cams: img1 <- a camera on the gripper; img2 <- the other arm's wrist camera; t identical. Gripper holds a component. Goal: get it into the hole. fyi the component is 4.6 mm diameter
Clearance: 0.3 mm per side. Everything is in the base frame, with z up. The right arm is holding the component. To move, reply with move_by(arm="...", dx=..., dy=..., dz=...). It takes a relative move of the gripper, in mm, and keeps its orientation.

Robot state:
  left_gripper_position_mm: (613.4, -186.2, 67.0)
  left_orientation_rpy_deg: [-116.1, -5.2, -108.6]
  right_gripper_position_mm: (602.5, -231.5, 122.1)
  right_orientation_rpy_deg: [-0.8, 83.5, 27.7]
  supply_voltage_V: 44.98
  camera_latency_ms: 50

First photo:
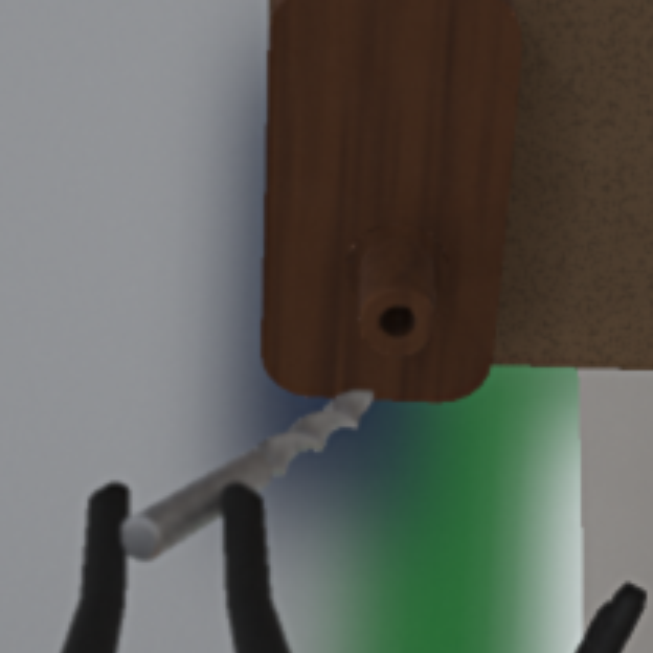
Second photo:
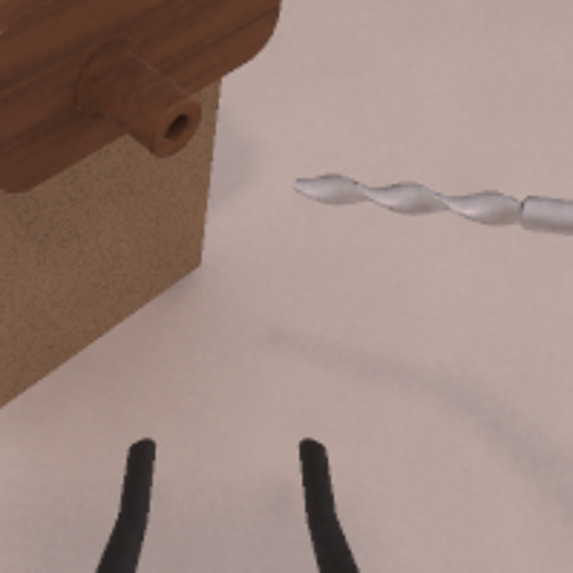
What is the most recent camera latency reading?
50 ms
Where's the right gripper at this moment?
(602.5, -231.5, 122.1)
